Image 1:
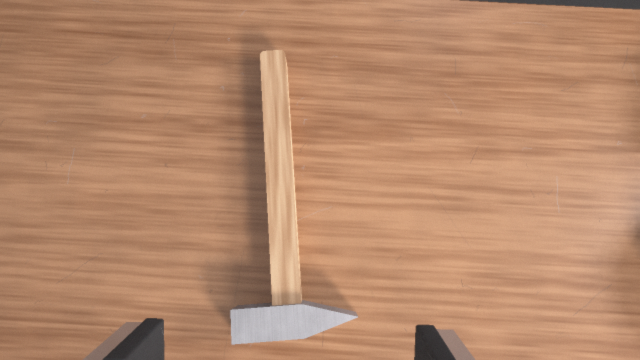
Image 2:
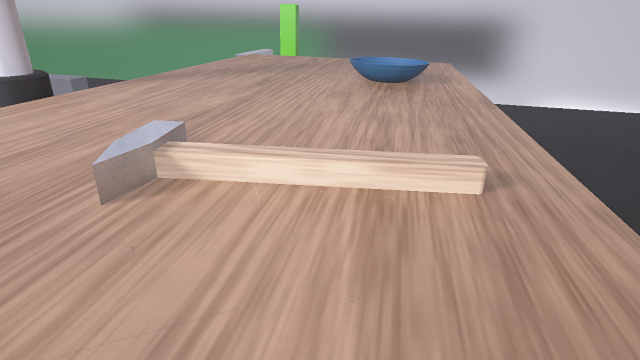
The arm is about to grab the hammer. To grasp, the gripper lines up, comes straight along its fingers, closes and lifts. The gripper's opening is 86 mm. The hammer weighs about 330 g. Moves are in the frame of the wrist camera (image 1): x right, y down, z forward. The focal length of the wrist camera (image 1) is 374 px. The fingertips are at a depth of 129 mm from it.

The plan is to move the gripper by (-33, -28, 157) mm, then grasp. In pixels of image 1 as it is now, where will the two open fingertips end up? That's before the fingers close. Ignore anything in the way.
(206, 221) and (318, 224)

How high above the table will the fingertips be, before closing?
11 mm

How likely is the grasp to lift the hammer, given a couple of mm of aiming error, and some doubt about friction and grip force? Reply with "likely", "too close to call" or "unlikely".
likely
